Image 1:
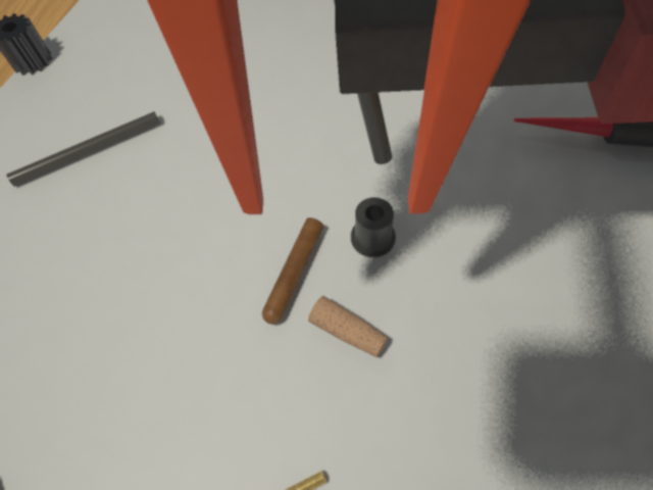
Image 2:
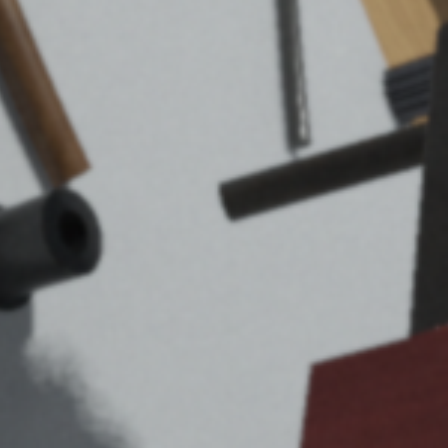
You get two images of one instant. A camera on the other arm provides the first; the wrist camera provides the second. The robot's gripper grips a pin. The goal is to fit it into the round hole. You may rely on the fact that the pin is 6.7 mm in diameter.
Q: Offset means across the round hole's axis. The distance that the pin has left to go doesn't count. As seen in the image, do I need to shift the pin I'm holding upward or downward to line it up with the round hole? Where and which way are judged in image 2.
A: upward
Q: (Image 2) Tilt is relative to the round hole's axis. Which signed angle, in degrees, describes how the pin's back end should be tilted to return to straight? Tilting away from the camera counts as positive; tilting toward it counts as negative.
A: -16°
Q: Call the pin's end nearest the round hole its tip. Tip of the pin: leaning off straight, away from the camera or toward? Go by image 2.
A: Toward
